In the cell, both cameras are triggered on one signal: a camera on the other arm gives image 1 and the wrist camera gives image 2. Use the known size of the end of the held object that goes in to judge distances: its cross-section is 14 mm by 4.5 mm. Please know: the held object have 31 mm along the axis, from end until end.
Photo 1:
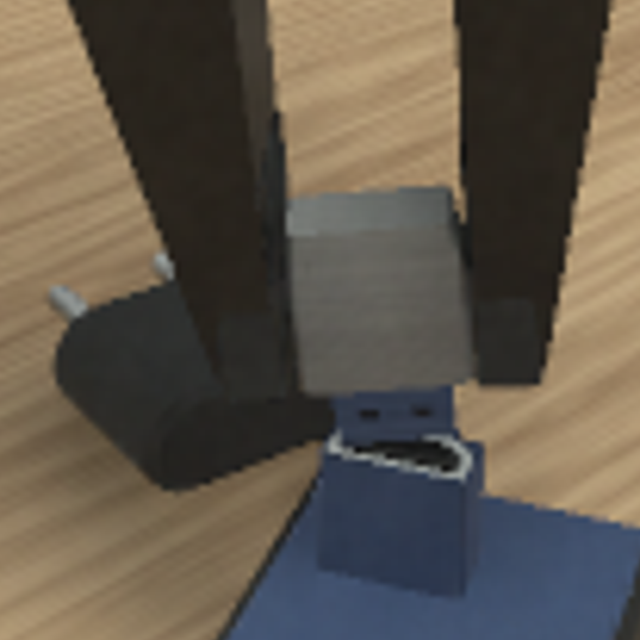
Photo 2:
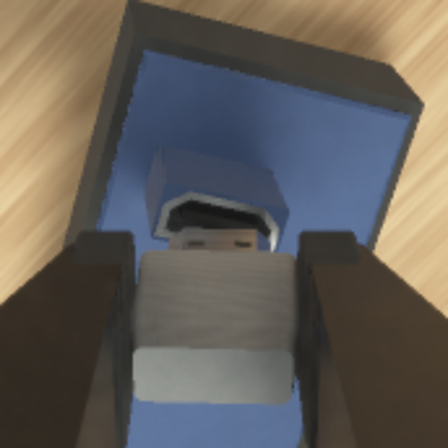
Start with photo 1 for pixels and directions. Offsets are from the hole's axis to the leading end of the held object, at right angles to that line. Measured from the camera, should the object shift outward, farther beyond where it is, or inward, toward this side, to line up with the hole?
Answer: Outward
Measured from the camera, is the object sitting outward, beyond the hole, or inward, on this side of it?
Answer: Inward
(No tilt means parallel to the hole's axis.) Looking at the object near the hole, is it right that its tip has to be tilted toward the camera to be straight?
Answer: Yes
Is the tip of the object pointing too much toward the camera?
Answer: No
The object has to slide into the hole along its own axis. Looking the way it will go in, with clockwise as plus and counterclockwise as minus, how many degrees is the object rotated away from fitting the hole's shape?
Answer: -16°
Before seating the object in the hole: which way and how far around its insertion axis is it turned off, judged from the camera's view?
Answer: counterclockwise 16°
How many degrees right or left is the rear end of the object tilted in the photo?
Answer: 8° left.
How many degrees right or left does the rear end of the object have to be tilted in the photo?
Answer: 8° right.
